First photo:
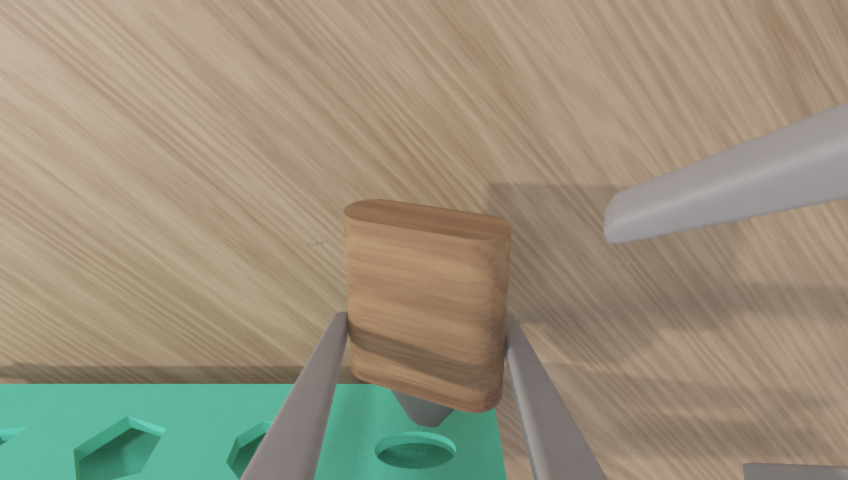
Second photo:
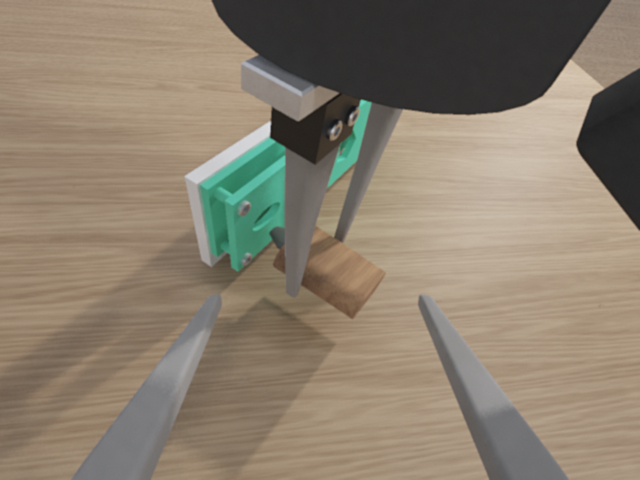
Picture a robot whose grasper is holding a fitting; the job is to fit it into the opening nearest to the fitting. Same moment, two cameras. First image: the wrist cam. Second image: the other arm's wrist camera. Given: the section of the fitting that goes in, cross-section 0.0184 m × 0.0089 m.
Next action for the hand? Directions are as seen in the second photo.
Swing the fitting's rear end 2° toward the viewer, pivoting on its tip. Twist it 23° anticlockwise, as seen from its rear end. Move the fitting 4 mm toward the top of the picture and 2 mm toward the viewer. Then guide it straight in.
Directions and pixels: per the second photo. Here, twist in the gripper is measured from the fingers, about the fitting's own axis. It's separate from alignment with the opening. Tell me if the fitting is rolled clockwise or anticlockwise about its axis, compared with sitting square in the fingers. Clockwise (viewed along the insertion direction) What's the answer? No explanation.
clockwise
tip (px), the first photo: [423, 419]
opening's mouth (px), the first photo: [415, 449]
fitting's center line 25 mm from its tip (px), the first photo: [423, 340]
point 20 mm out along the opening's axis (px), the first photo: [414, 391]
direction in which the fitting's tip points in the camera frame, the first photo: [0.00, 0.91, 0.42]
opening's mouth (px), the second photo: [266, 216]
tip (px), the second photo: [273, 230]
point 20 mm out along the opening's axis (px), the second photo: [299, 236]
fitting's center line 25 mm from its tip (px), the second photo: [314, 257]
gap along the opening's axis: 6 mm
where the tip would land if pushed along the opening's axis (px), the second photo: [263, 223]
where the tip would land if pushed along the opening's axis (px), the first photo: [423, 437]
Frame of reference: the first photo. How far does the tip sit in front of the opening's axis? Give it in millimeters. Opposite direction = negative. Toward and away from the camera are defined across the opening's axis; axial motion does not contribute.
-4
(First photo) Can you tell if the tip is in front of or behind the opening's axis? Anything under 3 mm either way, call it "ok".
behind
